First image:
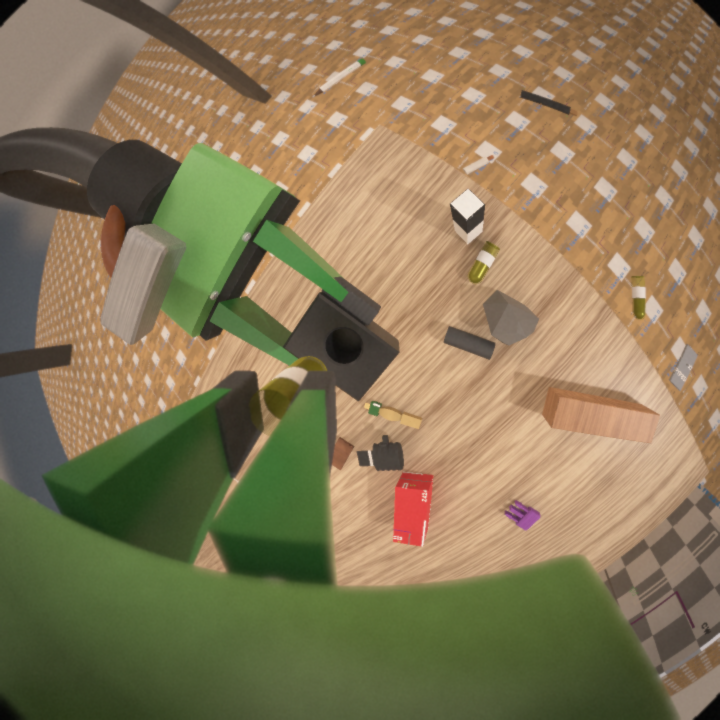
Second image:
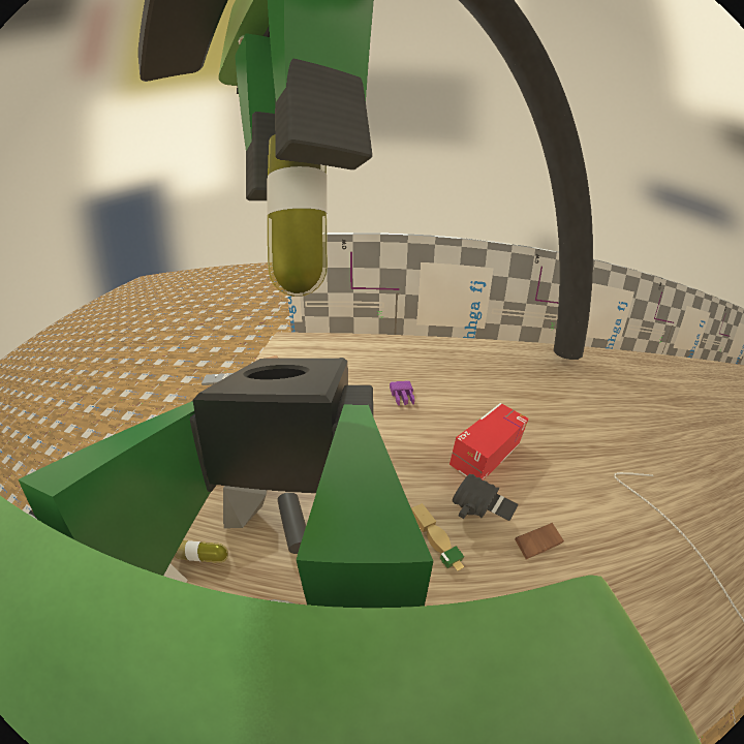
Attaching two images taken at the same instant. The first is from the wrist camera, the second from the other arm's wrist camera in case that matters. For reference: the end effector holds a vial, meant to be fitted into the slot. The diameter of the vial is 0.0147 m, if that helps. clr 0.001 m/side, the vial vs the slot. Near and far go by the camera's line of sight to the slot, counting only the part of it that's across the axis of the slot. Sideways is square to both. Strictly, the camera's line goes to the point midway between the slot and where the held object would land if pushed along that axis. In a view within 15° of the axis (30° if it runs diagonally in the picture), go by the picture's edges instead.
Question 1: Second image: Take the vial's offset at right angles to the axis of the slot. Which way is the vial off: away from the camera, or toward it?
toward

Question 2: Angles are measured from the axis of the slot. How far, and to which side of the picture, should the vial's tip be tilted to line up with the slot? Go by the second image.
2° to the left

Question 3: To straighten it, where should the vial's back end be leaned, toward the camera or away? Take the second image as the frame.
It should be leaned away from the camera.

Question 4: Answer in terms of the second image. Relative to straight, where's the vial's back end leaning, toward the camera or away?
It's leaning toward the camera.

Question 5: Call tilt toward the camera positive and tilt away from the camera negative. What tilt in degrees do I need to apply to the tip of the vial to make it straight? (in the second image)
+4°

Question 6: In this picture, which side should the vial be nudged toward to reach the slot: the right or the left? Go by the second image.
It should be nudged toward the left.

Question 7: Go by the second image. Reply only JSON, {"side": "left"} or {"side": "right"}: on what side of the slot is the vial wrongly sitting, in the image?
{"side": "right"}

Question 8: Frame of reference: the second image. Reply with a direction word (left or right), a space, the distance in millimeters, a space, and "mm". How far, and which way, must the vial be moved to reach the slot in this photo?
left 6.7 mm
